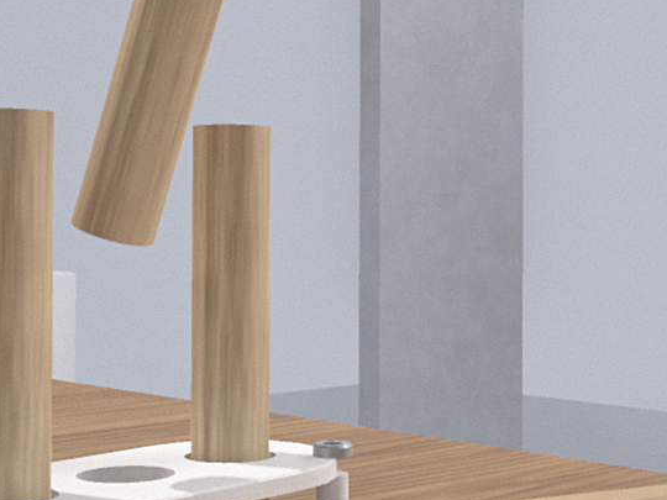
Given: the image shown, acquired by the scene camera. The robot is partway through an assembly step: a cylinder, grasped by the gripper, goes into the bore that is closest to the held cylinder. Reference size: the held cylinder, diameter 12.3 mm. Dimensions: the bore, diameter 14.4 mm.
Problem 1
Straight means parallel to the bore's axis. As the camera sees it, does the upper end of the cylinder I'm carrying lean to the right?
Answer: Yes

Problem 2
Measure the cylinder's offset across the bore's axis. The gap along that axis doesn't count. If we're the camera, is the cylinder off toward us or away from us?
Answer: away from us

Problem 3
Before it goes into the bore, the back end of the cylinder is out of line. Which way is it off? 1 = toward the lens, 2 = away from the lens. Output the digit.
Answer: 1

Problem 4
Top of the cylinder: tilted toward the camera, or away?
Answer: Toward

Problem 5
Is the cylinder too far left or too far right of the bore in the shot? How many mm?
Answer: Left, 2 mm

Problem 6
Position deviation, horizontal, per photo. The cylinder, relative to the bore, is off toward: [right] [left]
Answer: Left

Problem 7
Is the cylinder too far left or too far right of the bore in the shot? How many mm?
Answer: Left, 2 mm
